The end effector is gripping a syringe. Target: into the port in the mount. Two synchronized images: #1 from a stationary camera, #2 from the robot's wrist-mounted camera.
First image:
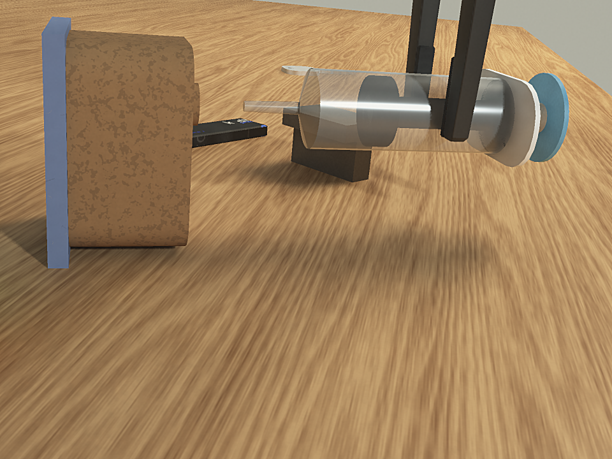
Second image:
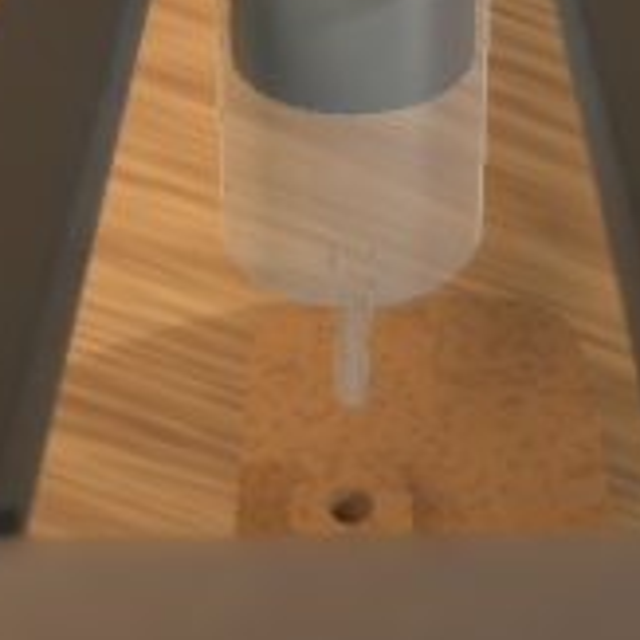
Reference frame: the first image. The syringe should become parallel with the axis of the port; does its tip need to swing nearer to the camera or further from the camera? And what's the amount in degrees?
0 deg
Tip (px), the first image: [243, 106]
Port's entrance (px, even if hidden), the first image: [197, 104]
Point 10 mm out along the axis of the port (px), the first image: [233, 105]
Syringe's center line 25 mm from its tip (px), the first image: [329, 109]
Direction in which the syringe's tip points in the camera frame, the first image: [-0.97, 0.00, -0.26]
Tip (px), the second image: [351, 395]
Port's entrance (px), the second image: [350, 506]
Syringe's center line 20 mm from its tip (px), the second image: [352, 212]
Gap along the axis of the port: 13 mm
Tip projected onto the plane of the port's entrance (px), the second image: [350, 506]
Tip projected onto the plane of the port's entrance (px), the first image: [197, 104]
